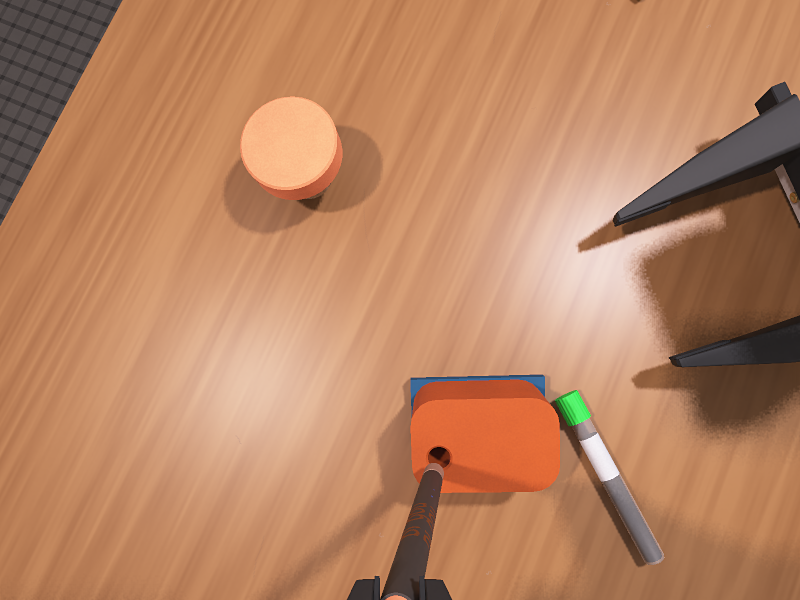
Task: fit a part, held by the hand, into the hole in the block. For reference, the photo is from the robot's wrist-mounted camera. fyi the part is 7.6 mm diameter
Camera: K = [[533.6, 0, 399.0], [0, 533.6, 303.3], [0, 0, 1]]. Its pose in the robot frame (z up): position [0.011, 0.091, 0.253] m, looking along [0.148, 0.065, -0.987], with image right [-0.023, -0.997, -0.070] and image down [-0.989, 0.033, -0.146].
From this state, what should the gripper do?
Tilt the part's rear end 3.7° right and 8.7° away from the camera, pivoting on its leading end. Shift the part 2.0 mm right and 2.7 mm towards the camera. Then push it straight in.
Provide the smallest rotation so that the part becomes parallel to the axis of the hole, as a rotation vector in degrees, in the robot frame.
[3, -9, 1]
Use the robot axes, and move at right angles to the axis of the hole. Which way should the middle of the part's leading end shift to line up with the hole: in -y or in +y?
-y
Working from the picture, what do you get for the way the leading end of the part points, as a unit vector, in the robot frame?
[0.08, -0.06, -1.00]
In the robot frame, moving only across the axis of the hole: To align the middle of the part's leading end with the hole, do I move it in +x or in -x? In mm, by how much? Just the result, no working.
+x, 2.6 mm
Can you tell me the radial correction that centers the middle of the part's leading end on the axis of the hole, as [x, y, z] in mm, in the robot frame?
[2.6, -2.1, 0.6]
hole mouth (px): [439, 458]
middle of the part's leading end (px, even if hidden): [434, 472]
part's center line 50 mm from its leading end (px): [423, 514]
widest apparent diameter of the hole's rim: 23 px
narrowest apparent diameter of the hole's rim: 22 px
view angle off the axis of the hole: 20.9°
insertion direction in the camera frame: [0.06, -0.08, 0.99]
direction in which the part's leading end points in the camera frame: [0.13, 0.07, 0.99]
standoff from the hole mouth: 7.0 mm
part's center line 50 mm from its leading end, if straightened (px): [434, 540]
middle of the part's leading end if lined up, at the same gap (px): [439, 465]
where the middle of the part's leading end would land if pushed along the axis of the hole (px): [434, 465]
